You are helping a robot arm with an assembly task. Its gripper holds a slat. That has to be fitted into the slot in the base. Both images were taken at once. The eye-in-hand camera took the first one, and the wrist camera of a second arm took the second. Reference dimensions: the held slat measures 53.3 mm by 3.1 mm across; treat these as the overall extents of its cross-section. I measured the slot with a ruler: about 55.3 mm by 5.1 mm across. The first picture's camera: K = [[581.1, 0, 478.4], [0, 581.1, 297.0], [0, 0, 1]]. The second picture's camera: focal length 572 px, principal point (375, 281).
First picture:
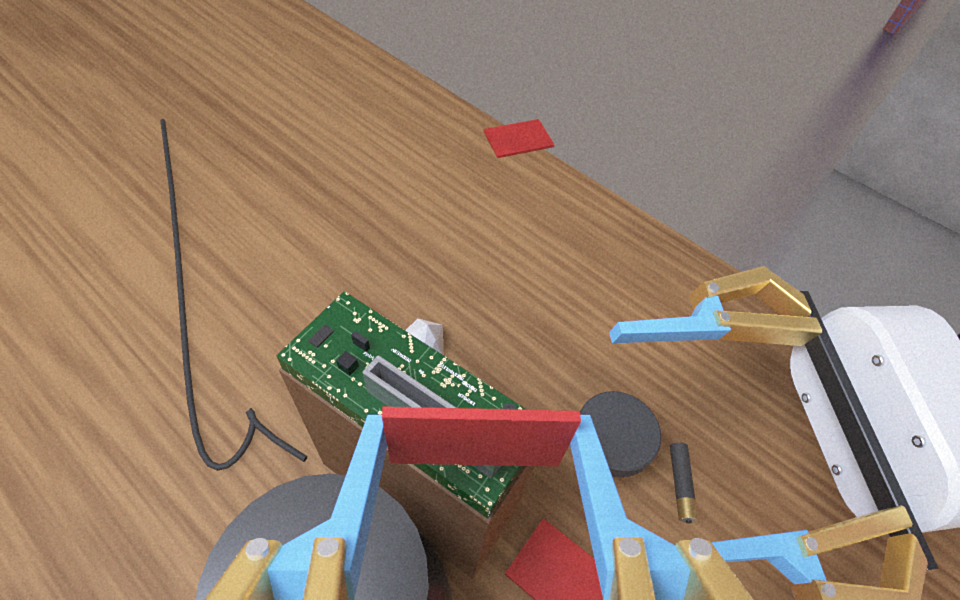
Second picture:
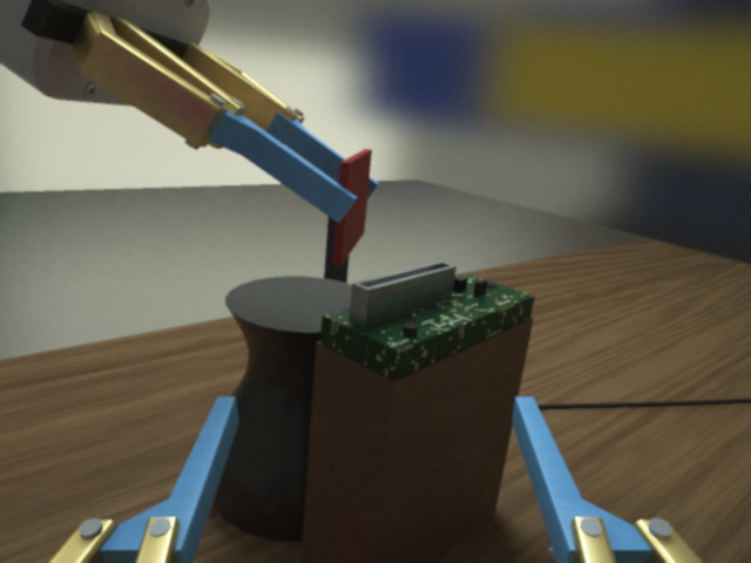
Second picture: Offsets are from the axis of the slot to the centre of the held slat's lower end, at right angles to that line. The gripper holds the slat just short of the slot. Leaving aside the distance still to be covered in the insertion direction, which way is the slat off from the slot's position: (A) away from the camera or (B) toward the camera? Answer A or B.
B
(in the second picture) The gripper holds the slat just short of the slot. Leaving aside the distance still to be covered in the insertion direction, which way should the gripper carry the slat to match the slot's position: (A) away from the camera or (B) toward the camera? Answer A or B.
A
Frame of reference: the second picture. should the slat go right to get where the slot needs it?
yes
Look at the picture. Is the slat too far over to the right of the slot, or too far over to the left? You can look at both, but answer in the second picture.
left
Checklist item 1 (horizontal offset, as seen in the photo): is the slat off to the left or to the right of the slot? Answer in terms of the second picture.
Left
